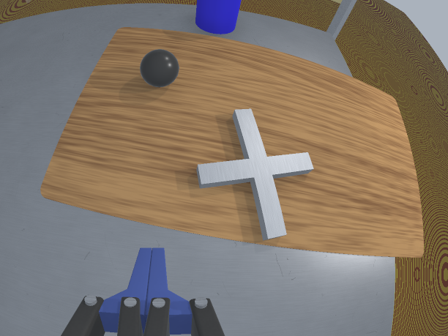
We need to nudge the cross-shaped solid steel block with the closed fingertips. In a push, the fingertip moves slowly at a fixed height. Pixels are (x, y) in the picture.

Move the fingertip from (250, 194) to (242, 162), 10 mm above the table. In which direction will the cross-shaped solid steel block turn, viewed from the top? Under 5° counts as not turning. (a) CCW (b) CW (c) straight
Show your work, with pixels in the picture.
In the picture, it goes mostly up.
The center of mass is at (258, 169).
The push's line passes left of the center of mass.
Pushing up, left of the center of mass, turns it clockwise.
Answer: b
